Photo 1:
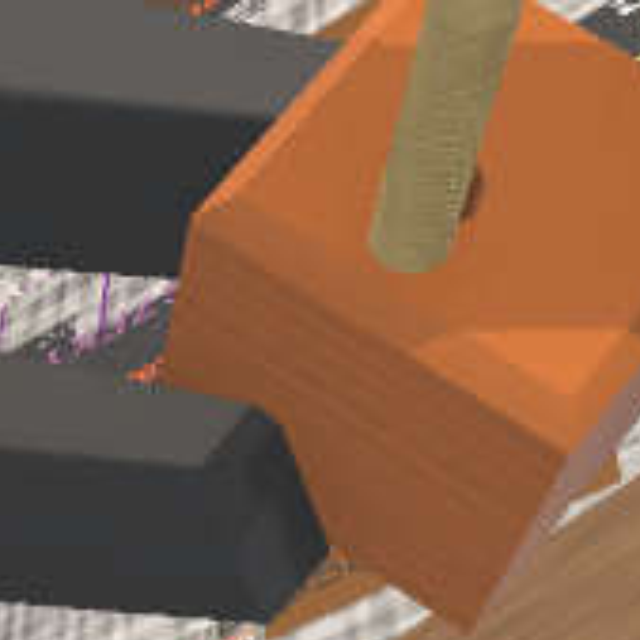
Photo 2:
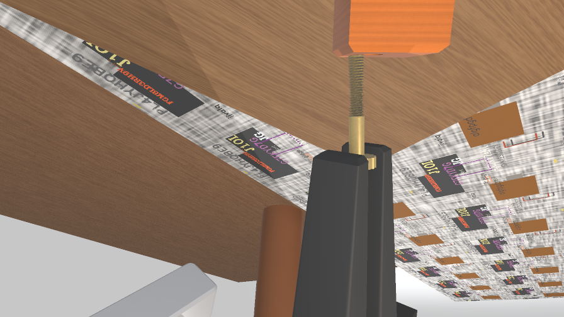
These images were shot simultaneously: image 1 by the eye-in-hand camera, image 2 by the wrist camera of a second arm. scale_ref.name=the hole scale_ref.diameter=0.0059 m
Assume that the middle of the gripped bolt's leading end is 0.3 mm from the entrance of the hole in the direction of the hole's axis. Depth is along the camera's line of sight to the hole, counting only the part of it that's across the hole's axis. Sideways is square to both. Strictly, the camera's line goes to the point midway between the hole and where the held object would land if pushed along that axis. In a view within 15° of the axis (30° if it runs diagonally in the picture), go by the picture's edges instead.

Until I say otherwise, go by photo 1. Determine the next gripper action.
Tilt the gripped bolt's rear end 3° right and 4° toward the camera, pivoting on its tip. Shift the gripped bolt 1 mm right and 5 mm away from the camera. Then push it straight in.
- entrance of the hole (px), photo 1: (438, 186)
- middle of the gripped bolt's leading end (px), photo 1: (408, 244)
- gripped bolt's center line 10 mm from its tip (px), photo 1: (443, 117)
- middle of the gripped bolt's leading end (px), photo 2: (356, 55)
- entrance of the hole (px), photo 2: (373, 54)
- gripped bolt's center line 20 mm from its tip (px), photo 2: (356, 121)
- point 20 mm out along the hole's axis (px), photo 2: (368, 120)
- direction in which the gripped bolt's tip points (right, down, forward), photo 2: [-0.04, -0.99, -0.16]
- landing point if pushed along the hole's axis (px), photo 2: (356, 54)
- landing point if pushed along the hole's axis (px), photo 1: (407, 247)
